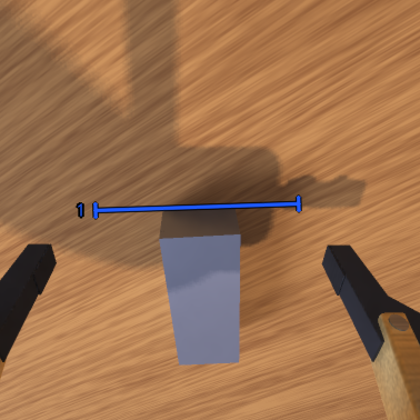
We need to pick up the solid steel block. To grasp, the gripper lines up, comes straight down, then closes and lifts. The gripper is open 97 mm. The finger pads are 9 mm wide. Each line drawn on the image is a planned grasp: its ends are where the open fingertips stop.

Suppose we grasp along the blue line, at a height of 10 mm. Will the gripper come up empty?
Yes
